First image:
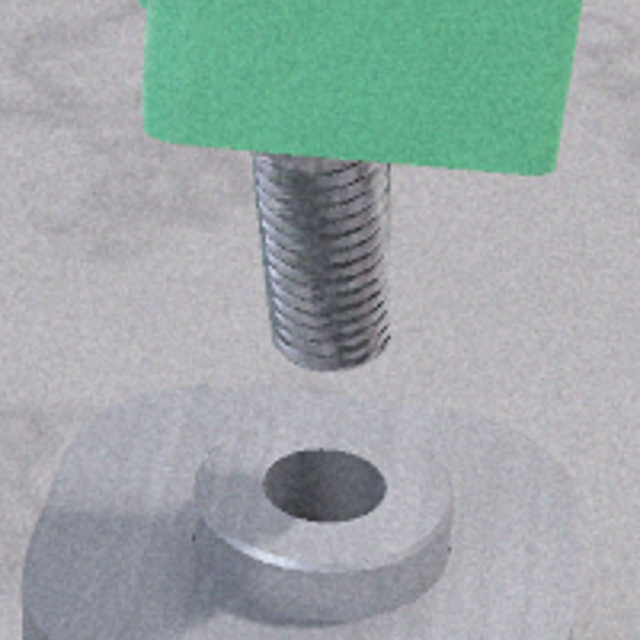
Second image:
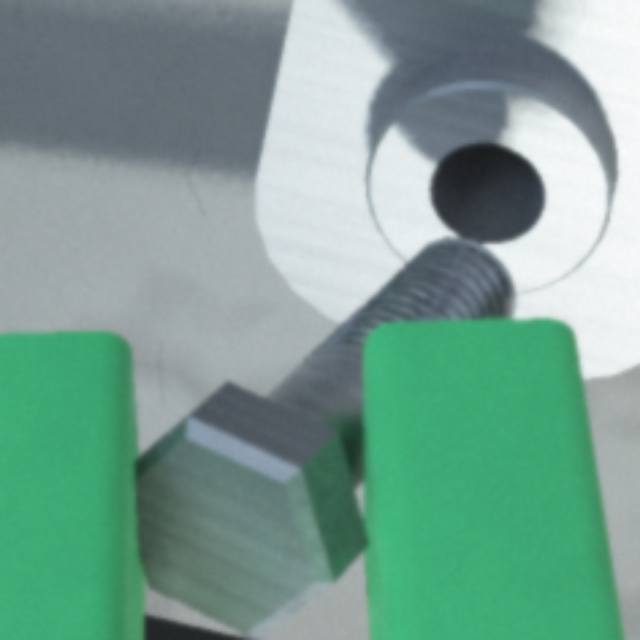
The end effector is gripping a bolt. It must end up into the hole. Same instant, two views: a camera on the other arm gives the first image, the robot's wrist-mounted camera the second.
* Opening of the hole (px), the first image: [324, 485]
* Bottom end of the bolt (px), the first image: [333, 328]
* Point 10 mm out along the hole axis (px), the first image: [332, 358]
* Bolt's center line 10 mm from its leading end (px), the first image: [325, 217]
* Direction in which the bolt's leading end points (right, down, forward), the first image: [0.06, 0.61, 0.79]
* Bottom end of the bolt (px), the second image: [464, 289]
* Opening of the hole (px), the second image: [487, 194]
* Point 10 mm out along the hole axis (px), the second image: [468, 271]
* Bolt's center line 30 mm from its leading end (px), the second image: [260, 493]
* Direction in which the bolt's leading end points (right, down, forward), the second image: [0.45, -0.46, 0.77]
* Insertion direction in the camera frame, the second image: [0.19, -0.60, 0.78]
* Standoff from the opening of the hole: 12 mm
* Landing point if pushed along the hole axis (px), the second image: [487, 193]
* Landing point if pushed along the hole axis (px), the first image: [324, 485]

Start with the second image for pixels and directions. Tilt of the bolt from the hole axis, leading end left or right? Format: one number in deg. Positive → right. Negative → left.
16.9

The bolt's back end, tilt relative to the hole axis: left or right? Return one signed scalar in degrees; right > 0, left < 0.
-16.9

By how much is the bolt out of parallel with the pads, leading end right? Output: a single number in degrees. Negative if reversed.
27.6

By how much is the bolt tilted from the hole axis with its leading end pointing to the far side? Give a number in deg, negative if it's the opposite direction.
4.1

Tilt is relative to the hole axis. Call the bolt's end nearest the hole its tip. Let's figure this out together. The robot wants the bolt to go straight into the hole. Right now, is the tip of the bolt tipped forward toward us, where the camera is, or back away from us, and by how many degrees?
Back away from us, 4.1 degrees.
